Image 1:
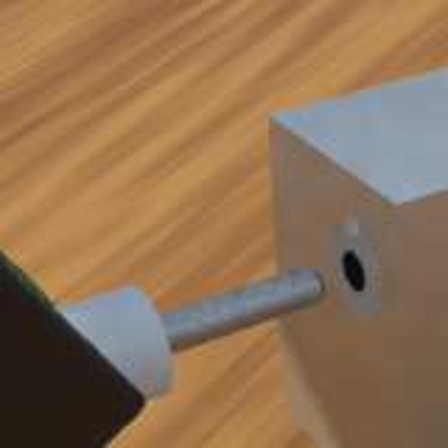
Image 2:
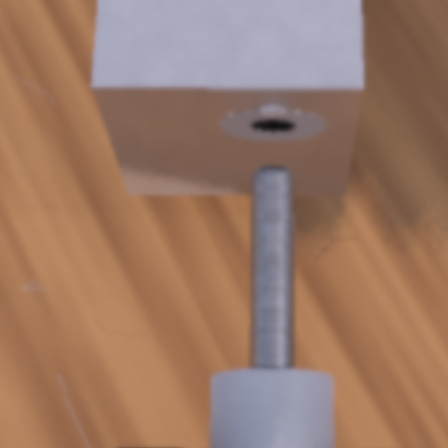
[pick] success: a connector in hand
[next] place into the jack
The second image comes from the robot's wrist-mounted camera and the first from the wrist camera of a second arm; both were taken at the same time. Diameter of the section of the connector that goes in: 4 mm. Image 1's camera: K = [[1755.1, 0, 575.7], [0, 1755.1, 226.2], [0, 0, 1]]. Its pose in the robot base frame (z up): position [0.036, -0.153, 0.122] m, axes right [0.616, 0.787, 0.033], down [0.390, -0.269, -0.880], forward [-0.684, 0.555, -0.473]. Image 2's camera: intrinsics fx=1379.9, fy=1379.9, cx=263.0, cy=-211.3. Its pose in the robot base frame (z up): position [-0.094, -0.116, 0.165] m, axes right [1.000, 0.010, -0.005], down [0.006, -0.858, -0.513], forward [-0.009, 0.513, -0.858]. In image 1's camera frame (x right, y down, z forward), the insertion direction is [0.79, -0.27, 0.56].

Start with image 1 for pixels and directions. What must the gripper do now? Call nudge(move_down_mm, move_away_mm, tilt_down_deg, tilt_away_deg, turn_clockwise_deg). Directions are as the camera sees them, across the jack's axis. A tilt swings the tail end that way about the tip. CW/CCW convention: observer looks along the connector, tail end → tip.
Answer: nudge(0.1, 0.0, 0, 0, 0)
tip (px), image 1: (317, 283)
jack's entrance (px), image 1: (354, 271)
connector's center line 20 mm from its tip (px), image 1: (126, 347)
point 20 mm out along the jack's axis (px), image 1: (168, 332)
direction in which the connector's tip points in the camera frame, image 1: [0.78, -0.28, 0.55]
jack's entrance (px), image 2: (273, 125)
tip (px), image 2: (272, 169)
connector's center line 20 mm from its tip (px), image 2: (272, 402)
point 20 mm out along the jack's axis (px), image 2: (271, 350)
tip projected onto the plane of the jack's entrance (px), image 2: (273, 125)
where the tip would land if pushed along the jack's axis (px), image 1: (354, 270)
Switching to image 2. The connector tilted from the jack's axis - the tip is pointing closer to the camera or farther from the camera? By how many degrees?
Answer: 0°
